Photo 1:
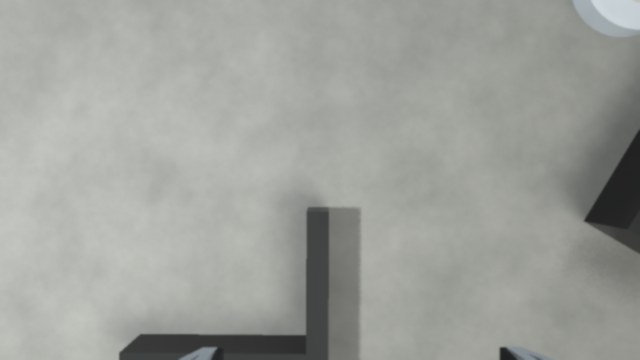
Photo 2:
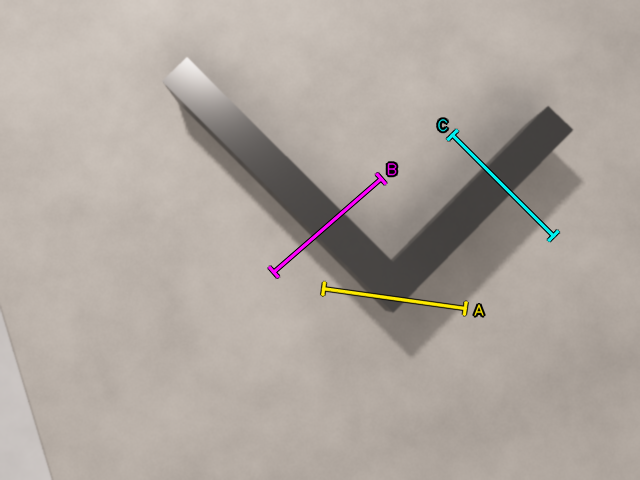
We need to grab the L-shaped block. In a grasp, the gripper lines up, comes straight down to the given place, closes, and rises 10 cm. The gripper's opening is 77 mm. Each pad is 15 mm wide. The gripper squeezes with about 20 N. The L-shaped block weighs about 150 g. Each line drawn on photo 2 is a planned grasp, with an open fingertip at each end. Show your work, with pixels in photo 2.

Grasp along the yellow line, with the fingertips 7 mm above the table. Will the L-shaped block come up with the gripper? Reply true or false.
Open fingertips: (323, 288) and (465, 308)
Way in: clear.
The fingers overlap it by 26 mm from their tips.
They meet a corner or a slope.
That's too steep for friction to hold.
Answer: false
